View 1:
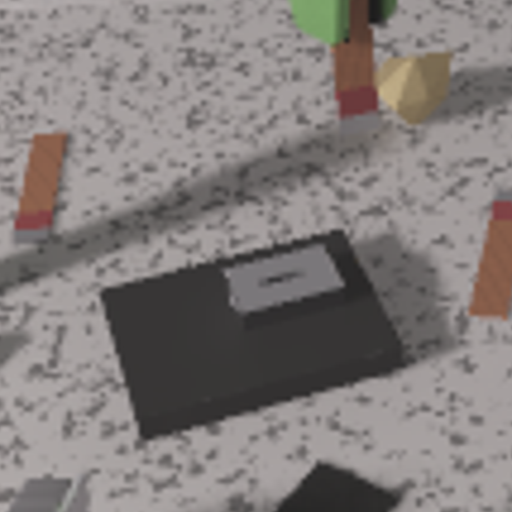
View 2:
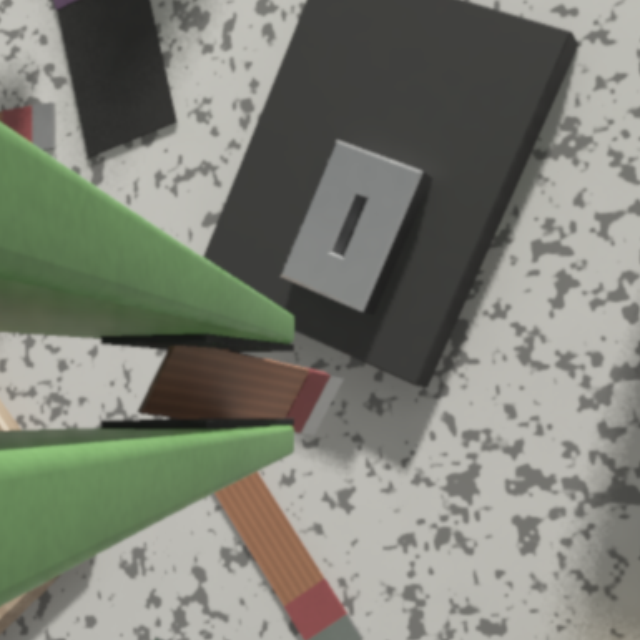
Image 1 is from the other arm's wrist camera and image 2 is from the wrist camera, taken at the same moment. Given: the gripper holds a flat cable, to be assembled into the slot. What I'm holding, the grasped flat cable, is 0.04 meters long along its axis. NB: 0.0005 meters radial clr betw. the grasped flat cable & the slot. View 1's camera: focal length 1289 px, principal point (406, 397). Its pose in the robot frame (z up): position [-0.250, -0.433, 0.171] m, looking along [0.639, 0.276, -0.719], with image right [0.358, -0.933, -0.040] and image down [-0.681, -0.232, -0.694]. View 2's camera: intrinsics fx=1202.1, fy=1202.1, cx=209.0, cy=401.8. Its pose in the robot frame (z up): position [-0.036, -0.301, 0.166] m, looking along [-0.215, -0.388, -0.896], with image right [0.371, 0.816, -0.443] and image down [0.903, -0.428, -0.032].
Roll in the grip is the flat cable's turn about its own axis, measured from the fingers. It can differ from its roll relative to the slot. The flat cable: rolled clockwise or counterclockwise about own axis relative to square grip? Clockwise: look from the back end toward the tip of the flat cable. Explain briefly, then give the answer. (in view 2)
Across its tip, its midline runs from (311, 432) to (340, 376)
Square in the fingers, that would run from (325, 436) to (326, 373)
So it's rolled about 28° clockwise
Answer: Clockwise

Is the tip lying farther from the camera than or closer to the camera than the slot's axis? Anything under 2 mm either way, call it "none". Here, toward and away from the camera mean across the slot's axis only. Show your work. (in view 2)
View 2: tip at (326, 405), slot at (348, 224)
View 1: tip at (359, 130), slot at (282, 276)
Let g be the gap along the axis, d the offset away from view 2's camera, and s the offset downward in view 2
s ≈ 22.8 mm
In view 2 it looks -7.2 mm out along the axis: 0.38 g + 0.91 d - 0.17 s = -7.2
In view 1 it looks 25.4 mm out along the axis: 0.77 g - 0.61 d + 0.19 s = 25.4
Solving: g = 18.4 mm, d = -11.3 mm
Answer: Closer

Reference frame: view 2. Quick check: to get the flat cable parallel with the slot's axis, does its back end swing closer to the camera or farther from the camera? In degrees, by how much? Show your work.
If it were straight, the flat cable would be seen about 21° from end-on
It's seen about 23° from end-on
Its back end leans 23 - 21 = 2° farther from the camera, so its tip points closer to the camera
Answer: 2 deg closer

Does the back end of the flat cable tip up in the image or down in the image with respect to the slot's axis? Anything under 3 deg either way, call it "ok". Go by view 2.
ok
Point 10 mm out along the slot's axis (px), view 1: (276, 235)
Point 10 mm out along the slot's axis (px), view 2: (322, 211)
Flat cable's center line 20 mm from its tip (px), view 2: (253, 392)
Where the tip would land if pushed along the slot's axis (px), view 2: (374, 409)
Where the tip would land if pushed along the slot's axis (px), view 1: (365, 208)
